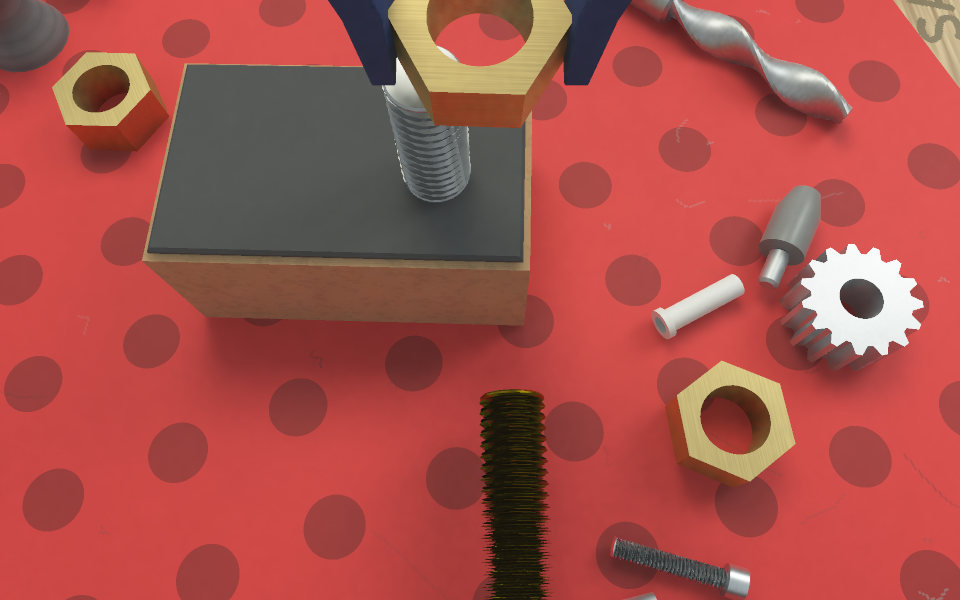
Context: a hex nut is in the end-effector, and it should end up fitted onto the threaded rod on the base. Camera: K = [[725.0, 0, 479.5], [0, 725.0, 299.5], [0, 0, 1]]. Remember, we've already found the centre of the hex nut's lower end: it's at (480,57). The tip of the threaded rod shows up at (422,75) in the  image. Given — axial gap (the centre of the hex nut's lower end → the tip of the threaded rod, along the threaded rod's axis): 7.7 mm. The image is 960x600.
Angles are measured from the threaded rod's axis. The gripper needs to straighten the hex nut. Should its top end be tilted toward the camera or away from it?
away
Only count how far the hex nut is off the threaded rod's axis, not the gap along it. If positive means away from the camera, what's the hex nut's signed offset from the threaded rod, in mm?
-3 mm
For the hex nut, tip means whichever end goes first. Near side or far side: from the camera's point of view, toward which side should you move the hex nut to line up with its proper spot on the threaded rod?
Far side
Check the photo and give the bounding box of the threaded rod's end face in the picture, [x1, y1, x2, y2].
[384, 44, 461, 108]
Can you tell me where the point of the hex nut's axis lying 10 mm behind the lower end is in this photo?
(480,28)
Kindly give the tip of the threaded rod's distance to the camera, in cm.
14.2 cm
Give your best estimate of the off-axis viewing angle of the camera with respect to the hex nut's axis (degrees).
27
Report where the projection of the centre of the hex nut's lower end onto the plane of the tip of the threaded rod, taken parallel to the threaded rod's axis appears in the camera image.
(480,85)
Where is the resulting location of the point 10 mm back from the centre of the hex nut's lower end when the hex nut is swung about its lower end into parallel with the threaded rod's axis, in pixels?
(478,17)
